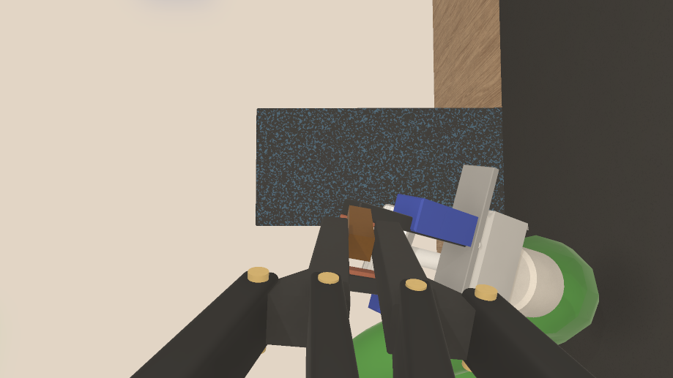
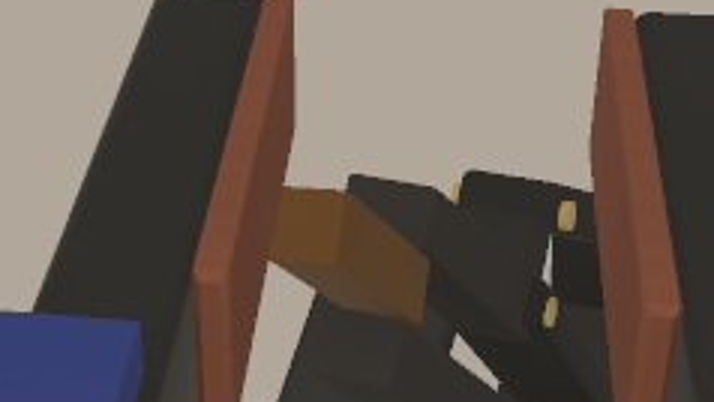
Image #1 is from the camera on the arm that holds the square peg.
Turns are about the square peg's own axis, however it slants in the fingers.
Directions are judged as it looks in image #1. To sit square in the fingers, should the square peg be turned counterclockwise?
yes

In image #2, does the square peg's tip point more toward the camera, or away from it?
toward

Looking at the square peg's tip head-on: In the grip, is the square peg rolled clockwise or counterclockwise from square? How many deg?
6° counterclockwise

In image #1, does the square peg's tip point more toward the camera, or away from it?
away
